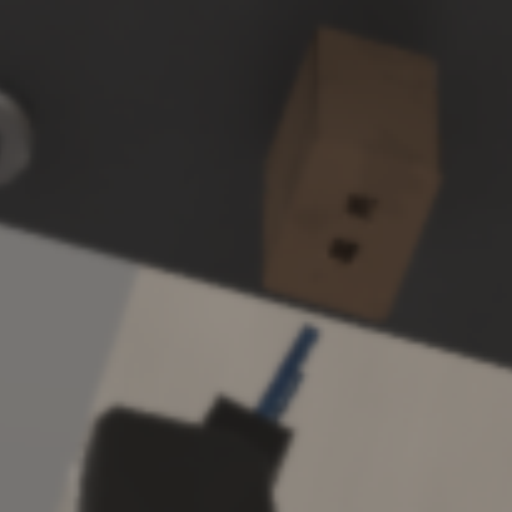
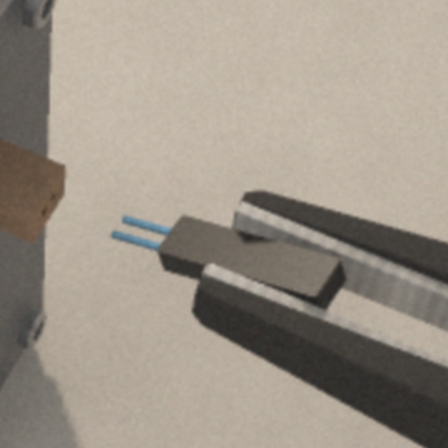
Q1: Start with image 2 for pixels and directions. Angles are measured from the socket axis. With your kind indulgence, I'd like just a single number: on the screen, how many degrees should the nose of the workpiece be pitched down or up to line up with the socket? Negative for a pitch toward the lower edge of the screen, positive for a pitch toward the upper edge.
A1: +5°

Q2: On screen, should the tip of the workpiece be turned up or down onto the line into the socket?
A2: up

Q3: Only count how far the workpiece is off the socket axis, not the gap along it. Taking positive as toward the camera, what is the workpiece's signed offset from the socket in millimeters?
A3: +2 mm

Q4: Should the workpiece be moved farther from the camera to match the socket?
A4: Yes

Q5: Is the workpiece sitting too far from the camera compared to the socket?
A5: No

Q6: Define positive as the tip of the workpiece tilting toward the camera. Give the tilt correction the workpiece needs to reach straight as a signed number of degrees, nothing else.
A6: 19

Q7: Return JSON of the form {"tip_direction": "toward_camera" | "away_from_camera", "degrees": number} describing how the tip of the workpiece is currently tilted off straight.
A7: {"tip_direction": "away_from_camera", "degrees": 19}

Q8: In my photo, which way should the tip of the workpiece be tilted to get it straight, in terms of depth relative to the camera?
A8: Toward the camera

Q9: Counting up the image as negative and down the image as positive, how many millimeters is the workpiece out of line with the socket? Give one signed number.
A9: -1 mm
